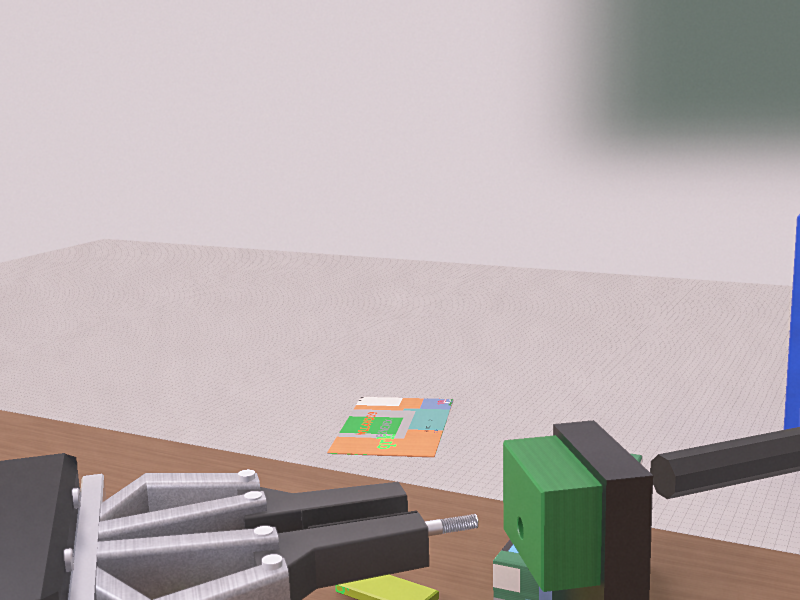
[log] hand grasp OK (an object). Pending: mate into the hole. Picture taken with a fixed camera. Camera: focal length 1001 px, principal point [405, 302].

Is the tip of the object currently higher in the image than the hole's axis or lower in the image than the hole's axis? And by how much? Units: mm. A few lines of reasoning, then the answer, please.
Leading end at [476, 521], hole at [520, 528]
Gap along the axis ≈ 10.0 mm
Pushed straight in, it lands at [512, 517]
Its miss has a component of 11.6 px toward the top of the picture
Scale that way ≈ 3.91 px/mm
Offset = 11.6 / 3.91 = 3.0 mm
Answer: Higher, 3.0 mm
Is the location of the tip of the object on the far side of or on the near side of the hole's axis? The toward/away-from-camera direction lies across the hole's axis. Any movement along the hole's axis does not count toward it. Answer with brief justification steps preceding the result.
Leading end at [476, 521], hole at [520, 528]
Gap along the axis ≈ 10.0 mm
Pushed straight in, it lands at [512, 517]
Its miss has a component of 6.1 px to the far side
Scale that way ≈ 0.98 px/mm
Offset = 6.1 / 0.98 = 6.2 mm
Answer: Far side
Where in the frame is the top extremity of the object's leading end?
[475, 513]
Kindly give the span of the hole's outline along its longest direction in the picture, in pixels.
22 px
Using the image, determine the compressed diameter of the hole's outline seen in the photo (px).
5 px
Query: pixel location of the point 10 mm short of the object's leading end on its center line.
[440, 526]
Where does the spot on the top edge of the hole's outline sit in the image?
[518, 517]
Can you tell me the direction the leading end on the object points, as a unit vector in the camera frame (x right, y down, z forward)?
[0.96, -0.10, 0.25]
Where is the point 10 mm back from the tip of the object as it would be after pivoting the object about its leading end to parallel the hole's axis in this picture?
[439, 525]
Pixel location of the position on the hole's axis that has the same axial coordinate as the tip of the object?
[482, 532]
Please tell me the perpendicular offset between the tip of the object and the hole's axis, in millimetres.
6.9 mm
